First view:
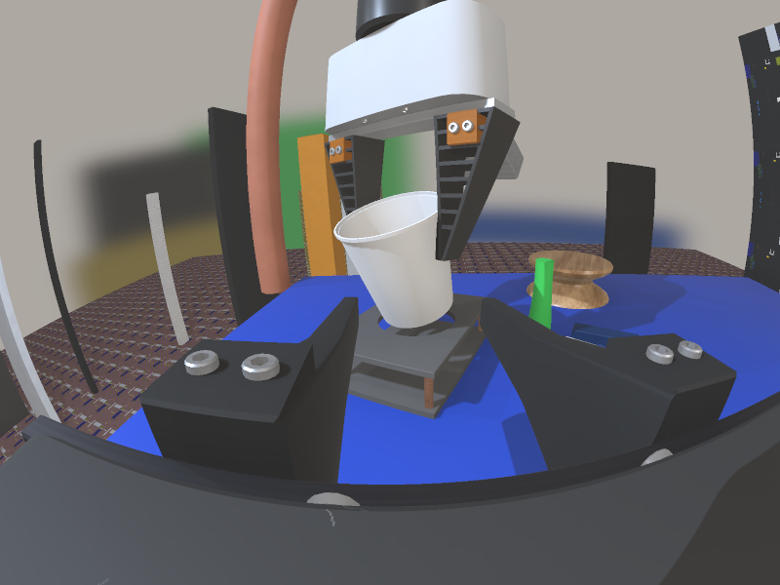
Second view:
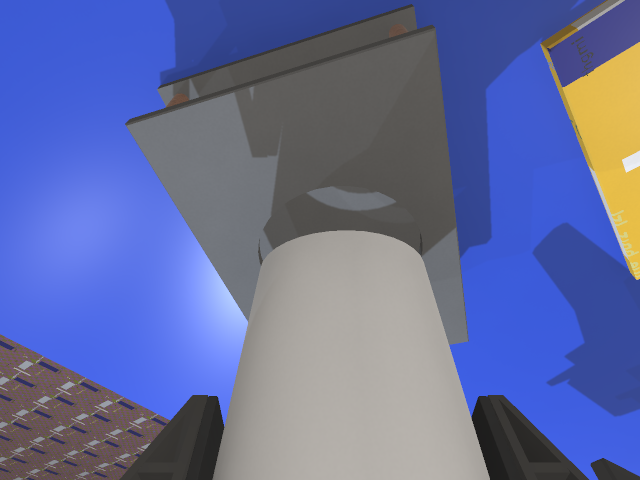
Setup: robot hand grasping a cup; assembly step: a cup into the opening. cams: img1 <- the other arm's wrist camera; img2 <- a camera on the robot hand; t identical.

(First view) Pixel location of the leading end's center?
(417, 304)
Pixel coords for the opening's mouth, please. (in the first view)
(416, 318)
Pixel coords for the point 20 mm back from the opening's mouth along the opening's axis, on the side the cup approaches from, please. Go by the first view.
(415, 291)
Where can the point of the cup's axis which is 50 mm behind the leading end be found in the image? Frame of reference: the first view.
(396, 238)
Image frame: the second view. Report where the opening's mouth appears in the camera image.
(340, 256)
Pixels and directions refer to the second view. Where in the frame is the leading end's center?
(341, 275)
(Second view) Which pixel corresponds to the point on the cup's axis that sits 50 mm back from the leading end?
(348, 462)
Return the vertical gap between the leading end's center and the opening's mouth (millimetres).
10.5 mm
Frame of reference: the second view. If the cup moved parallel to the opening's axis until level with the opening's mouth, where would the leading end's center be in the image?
(340, 253)
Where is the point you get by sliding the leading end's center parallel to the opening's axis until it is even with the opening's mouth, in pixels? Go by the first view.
(417, 318)
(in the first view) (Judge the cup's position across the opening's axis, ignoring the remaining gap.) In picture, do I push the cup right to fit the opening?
No
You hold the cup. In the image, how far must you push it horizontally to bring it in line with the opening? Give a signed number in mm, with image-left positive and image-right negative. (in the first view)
+0.9 mm
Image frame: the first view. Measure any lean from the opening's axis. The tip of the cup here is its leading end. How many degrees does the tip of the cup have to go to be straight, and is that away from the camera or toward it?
14°, toward the camera
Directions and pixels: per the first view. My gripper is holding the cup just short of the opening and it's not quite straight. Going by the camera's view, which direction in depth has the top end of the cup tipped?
Toward the camera
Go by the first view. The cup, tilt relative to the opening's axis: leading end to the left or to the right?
Right
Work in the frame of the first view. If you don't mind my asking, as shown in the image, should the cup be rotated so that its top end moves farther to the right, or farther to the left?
Its top end should move 12° farther to the right.
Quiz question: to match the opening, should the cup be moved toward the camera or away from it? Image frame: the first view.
Toward it
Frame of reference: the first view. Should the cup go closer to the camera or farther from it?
Closer
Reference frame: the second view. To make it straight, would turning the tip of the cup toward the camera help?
No
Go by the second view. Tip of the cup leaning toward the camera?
Yes
